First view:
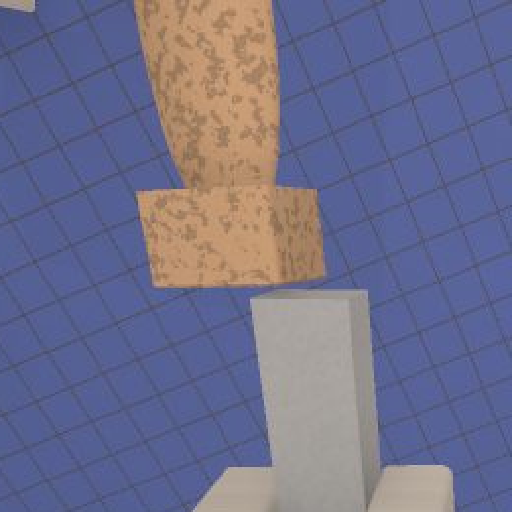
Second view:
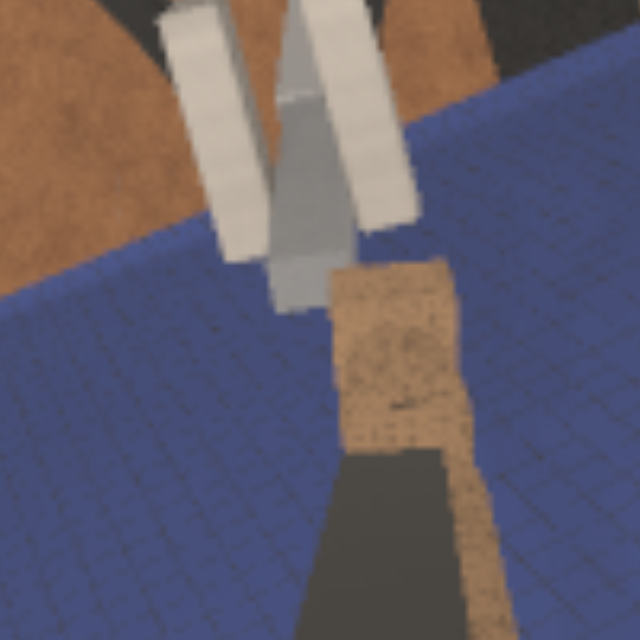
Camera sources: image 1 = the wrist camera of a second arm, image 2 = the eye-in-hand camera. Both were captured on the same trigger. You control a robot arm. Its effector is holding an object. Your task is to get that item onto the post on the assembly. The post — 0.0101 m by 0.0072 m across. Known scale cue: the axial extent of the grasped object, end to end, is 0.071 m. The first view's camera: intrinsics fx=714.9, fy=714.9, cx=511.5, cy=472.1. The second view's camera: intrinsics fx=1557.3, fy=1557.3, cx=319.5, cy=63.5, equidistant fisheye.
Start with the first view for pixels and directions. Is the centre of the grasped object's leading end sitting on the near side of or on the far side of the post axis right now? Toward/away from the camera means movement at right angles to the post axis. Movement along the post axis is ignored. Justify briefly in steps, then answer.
The first view: leading end at (244, 282), post at (311, 294)
The second view: leading end at (390, 305), post at (310, 282)
Let g be the gap along the axis, d the offset away from the first view's camera, and s the offset to the right in the first view
s ≈ -6.7 mm
In the first view it looks 1.6 mm out along the axis: 0.99 g + 0.13 d + 0.01 s = 1.6
In the second view it looks 2.5 mm out along the axis: 0.43 g + 0.74 d + 0.52 s = 2.5
Solving: g = 0.7 mm, d = 7.7 mm
So: Far side

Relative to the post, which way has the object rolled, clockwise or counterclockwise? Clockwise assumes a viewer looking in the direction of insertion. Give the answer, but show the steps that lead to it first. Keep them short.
Across its leading end, its midline runs from (184, 283) to (305, 281)
Matched to the post, that would run from (180, 284) to (308, 280)
So it's rolled about 6° clockwise
So: Clockwise

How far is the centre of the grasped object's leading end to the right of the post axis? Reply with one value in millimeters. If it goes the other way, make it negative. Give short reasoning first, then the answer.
Leading end at (244, 282), post at (311, 294)
Gap along the axis ≈ 0.6 mm
Pushed straight on, it lands at (244, 288)
Its miss has a component of 65.2 px left
Scale that way ≈ 9.66 px/mm
Offset = 65.2 / 9.66 = 6.7 mm
So: -6.7

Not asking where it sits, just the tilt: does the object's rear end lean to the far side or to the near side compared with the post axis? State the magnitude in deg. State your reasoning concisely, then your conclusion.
If it were straight, the object would be seen about 84° from end-on
It's seen about 87° from end-on
Its rear end leans 87 - 84 = 3° to the far side, so its leading end points to the near side
So: 3° to the far side
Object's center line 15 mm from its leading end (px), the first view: (222, 134)
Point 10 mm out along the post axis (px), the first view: (300, 192)
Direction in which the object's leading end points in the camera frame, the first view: [0.03, 0.94, 0.33]
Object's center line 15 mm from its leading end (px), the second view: (398, 367)
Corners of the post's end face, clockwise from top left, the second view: (265, 262), (346, 249), (356, 301), (275, 313)
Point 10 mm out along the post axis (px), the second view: (309, 318)
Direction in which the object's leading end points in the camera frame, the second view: [-0.02, -0.33, 0.94]
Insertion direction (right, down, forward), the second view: [0.02, -0.30, 0.95]
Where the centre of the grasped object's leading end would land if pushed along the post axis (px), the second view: (390, 303)
